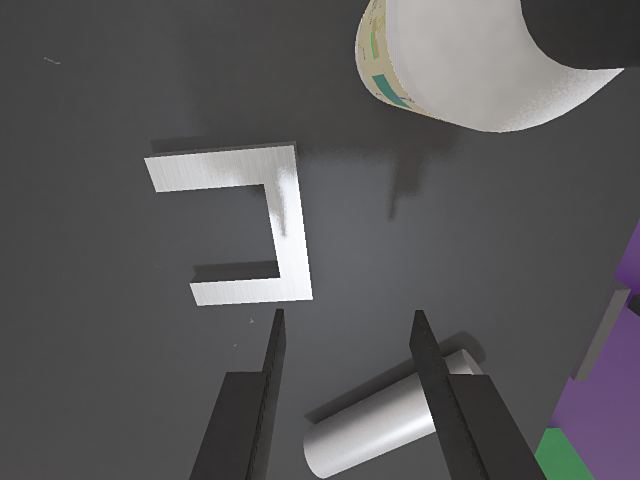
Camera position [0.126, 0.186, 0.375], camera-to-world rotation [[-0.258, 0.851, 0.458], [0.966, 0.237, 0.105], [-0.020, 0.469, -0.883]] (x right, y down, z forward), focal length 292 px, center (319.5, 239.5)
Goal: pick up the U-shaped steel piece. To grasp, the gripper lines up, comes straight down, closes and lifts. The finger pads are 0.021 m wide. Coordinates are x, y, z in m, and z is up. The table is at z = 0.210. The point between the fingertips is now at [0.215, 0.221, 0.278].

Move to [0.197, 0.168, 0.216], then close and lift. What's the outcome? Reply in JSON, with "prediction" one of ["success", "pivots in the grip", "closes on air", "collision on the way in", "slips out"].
{"prediction": "success"}

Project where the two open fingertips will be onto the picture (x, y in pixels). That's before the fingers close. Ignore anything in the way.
[218, 208] and [313, 208]

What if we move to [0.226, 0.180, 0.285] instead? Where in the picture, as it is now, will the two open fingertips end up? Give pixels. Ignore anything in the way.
[184, 335] and [315, 336]

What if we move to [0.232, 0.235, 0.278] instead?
[307, 356] and [425, 358]
